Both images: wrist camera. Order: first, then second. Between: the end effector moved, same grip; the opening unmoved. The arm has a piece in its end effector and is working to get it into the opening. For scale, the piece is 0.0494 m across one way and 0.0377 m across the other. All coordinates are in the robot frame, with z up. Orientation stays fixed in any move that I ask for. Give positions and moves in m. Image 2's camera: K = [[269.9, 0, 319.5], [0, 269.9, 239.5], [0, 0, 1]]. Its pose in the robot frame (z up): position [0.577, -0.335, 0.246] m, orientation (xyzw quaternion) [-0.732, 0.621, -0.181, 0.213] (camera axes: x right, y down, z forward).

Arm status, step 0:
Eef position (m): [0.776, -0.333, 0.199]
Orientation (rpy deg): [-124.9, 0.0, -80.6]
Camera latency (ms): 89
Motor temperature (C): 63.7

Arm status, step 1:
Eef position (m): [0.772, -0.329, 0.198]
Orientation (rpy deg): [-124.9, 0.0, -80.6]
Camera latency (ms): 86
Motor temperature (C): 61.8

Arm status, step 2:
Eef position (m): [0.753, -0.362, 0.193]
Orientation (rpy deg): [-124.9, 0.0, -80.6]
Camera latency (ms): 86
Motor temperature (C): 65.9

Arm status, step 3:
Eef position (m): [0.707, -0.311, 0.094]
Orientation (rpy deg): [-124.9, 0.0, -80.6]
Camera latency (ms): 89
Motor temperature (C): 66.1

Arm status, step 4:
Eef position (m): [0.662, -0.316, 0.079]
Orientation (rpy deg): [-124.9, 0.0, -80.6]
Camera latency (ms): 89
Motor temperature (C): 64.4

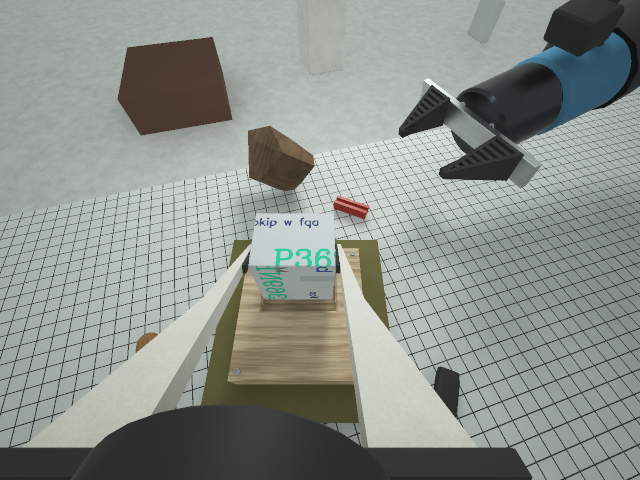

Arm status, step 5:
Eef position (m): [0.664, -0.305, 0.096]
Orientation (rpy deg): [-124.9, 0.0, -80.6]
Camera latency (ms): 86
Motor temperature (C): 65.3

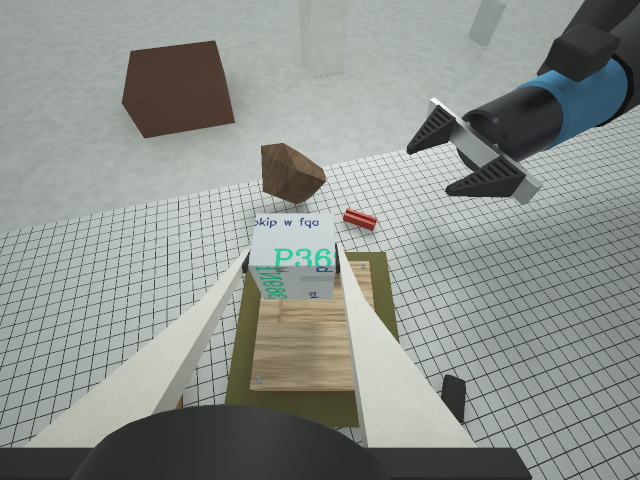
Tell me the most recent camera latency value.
86 ms
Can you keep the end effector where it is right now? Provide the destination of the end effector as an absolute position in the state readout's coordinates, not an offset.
[0.664, -0.305, 0.096]
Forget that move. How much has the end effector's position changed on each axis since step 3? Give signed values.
[-0.043, 0.006, 0.002]
